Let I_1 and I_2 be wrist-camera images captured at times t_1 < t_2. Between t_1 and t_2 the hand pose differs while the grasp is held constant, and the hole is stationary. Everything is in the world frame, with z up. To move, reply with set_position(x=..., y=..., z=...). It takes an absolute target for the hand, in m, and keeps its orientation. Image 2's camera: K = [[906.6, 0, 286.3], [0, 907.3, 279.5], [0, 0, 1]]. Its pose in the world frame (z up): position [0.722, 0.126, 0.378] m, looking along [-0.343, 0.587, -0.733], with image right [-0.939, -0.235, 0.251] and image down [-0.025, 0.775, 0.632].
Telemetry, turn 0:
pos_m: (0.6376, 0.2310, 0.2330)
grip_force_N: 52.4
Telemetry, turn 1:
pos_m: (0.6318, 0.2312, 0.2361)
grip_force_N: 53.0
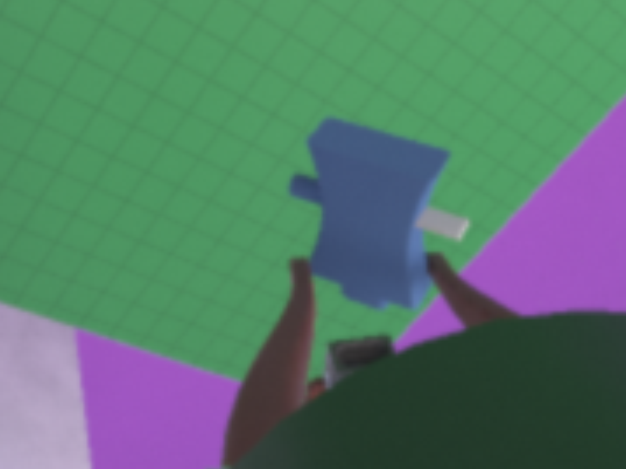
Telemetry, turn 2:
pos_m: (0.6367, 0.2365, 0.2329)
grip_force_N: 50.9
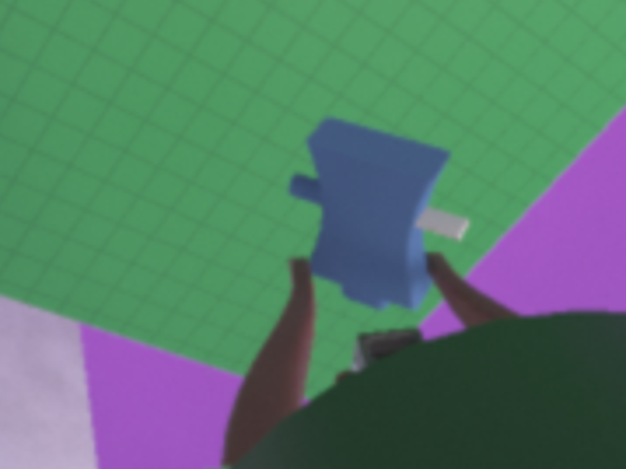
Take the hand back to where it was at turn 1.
set_position(x=0.6318, y=0.2312, z=0.2361)

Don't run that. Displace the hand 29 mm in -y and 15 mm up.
set_position(x=0.6367, y=0.2075, z=0.2479)

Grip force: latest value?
50.9 N
